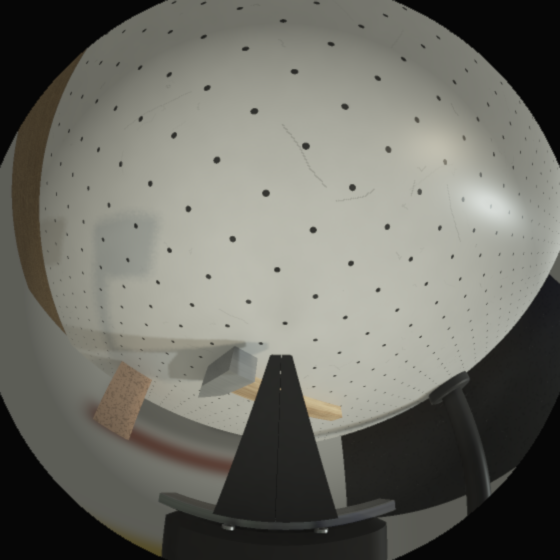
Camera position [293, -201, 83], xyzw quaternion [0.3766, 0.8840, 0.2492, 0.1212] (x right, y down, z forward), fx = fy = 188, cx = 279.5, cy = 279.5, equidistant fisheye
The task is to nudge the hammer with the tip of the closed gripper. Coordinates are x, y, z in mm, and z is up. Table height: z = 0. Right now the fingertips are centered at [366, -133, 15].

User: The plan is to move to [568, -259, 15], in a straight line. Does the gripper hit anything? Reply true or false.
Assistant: true

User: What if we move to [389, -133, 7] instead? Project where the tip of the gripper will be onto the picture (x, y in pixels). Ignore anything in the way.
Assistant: [259, 360]

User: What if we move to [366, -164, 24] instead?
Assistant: [237, 345]

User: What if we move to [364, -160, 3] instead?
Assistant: [251, 320]

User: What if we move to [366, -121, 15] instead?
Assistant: [294, 363]

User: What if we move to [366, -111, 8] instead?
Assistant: [303, 361]

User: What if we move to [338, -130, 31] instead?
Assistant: [323, 362]
